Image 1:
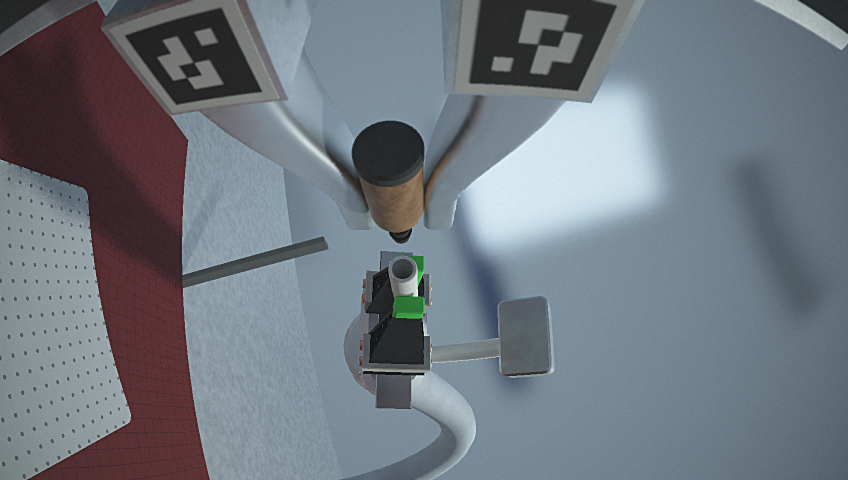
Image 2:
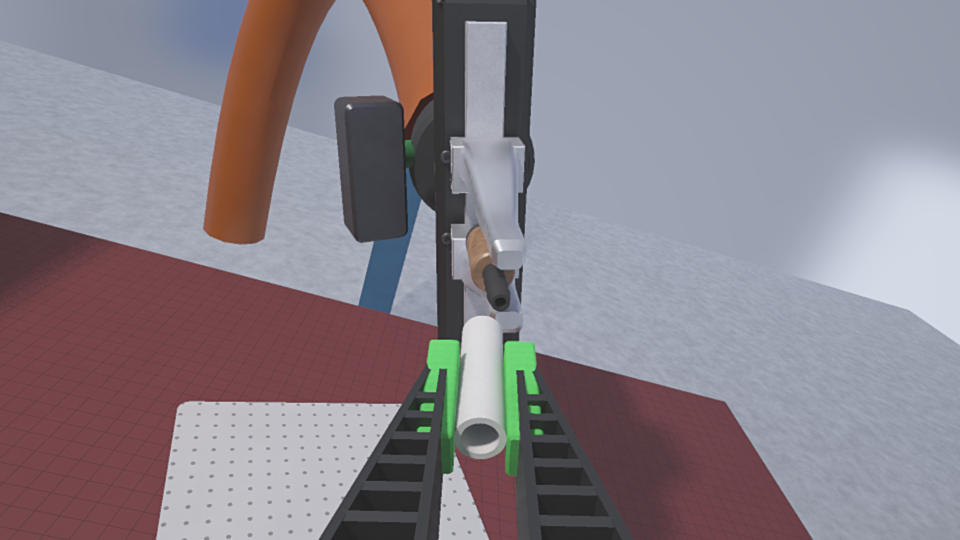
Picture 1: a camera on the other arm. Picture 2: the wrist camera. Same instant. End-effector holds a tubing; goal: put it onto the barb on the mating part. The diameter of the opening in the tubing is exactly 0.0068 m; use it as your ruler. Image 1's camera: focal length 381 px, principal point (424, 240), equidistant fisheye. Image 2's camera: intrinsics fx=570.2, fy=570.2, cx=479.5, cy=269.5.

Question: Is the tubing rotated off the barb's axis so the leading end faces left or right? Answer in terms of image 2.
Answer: Right

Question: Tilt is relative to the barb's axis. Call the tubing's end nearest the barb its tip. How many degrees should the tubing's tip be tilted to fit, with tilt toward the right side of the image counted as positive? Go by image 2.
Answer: -5°
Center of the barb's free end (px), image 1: (401, 235)
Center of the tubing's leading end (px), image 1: (402, 268)
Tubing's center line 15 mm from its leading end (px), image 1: (404, 284)
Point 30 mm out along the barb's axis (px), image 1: (405, 264)
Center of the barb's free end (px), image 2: (500, 302)
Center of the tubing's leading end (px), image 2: (482, 332)
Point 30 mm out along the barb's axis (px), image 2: (516, 368)
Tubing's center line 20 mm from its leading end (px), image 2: (481, 383)
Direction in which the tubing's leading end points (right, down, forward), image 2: [0.01, -0.41, 0.91]
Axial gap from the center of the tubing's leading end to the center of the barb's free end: 14.3 mm
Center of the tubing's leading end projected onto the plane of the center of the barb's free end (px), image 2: (477, 304)
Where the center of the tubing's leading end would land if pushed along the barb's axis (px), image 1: (399, 255)
